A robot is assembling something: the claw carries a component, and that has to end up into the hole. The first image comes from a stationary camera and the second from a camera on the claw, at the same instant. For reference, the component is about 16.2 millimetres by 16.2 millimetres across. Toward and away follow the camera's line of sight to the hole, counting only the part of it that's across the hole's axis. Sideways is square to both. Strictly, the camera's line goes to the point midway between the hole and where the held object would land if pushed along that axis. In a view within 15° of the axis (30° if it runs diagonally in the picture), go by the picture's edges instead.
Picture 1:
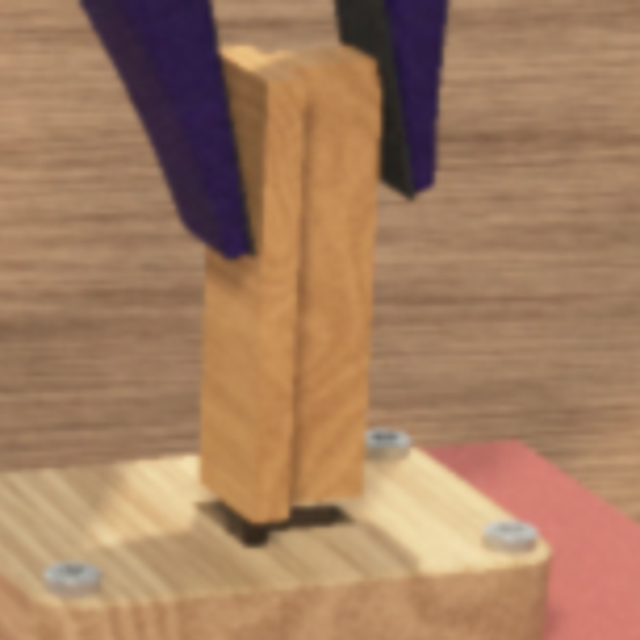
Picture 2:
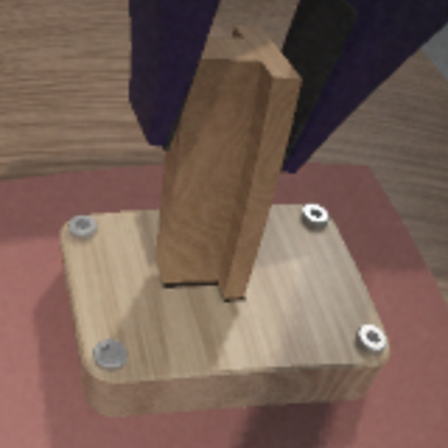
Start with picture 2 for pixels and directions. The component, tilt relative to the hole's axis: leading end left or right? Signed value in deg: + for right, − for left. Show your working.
Leading end at (196, 268)
50 mm back along its center line: (229, 55)
If it were straight, that would be at (218, 52)
The difference has a component of 11.6 px right
At about 6.78 px/mm, that's 11.6 / 6.78 = 1.7 mm
Its tail end leans asin(1.7 / 50) = 2° that way, so its leading end points left
Answer: -2
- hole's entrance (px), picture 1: (282, 519)
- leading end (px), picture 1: (288, 494)
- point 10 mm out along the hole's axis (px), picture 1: (288, 437)
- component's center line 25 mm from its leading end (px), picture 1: (296, 286)
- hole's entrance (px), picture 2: (198, 272)
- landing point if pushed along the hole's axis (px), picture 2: (195, 276)
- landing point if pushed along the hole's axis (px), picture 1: (286, 515)
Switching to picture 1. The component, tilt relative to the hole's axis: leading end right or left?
right
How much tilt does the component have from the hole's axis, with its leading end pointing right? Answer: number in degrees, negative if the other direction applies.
2
